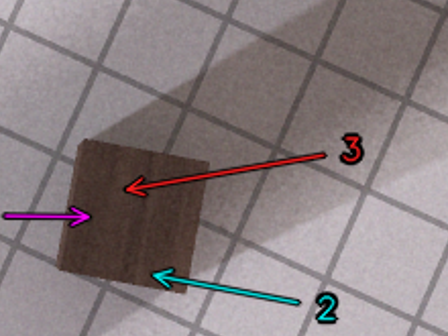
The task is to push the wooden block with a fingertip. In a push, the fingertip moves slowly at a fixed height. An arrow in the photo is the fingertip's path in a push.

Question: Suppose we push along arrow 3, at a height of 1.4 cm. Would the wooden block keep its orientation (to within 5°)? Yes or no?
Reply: No
